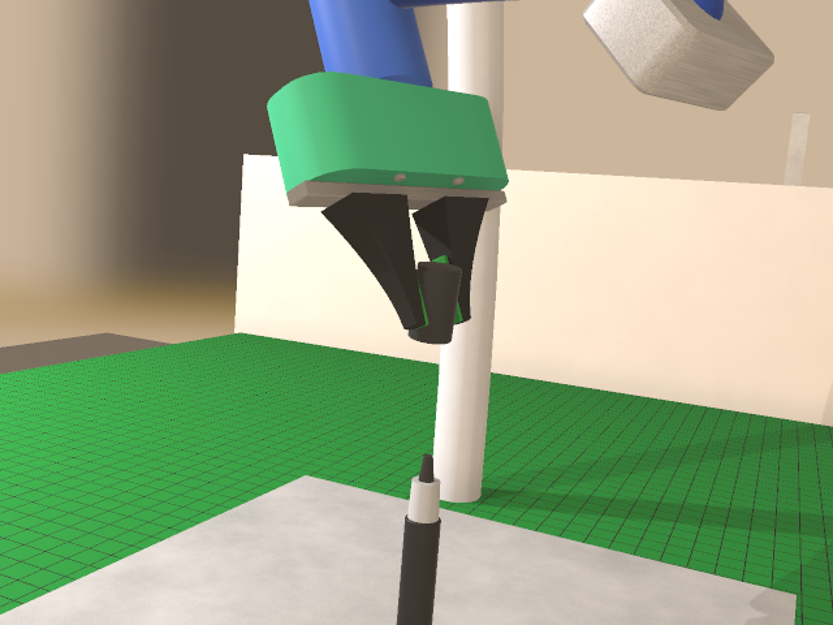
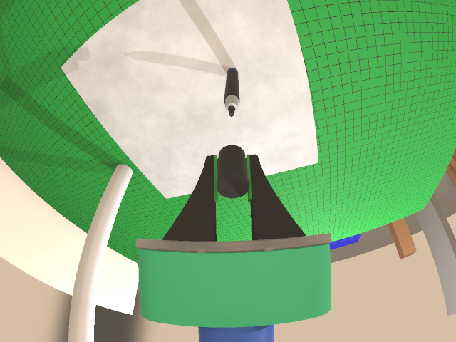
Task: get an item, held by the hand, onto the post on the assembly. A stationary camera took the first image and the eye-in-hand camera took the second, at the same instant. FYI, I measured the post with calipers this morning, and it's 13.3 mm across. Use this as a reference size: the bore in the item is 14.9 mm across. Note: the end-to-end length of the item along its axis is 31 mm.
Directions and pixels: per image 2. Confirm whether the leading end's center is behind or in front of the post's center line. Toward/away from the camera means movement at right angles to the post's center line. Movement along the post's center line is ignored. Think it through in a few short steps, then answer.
Image 2: leading end at (231, 156), post at (231, 114)
Image 1: leading end at (429, 338), post at (428, 455)
Let g be the gap along the axis, d the offset away from image 2's camera, and s the offset to the right in image 2
s ≈ 0.7 mm
In image 2 it looks 28.0 mm out along the axis: 0.49 g + 0.87 d = 28.0
In image 1 it looks 48.0 mm out along the axis: 0.96 g + 0.2 d - 0.2 s = 48.0
Solving: g = 49.2 mm, d = 4.5 mm
Answer: behind

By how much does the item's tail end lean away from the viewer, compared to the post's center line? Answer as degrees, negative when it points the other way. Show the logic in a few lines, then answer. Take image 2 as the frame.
Leading end at (231, 156)
30 mm back along its center line: (232, 186)
If it were straight, that would be at (231, 190)
The difference has a component of 3.9 px toward the viewer
At about 1.11 px/mm, that's 3.9 / 1.11 = 3.5 mm
Its tail end leans asin(3.5 / 30) = 7° that way, so its leading end points away from the viewer
Answer: -7

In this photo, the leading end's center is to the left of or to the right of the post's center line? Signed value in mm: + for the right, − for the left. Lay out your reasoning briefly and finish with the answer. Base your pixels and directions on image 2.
Leading end at (231, 156), post at (231, 114)
Gap along the axis ≈ 49.4 mm
Pushed straight on, it lands at (232, 118)
Its miss has a component of 0.9 px to the right
Scale that way ≈ 1.15 px/mm
Offset = 0.9 / 1.15 = 0.8 mm
Answer: 0.8
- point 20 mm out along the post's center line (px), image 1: (432, 409)
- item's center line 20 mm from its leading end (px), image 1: (436, 291)
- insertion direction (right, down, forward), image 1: [-0.08, 0.99, 0.13]
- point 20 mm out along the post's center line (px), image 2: (231, 127)
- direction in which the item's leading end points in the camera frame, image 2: [-0.01, -0.63, 0.78]
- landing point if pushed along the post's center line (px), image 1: (420, 453)

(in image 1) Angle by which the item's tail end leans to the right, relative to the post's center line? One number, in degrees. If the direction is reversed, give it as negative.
3

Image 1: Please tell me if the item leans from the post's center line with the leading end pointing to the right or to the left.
left
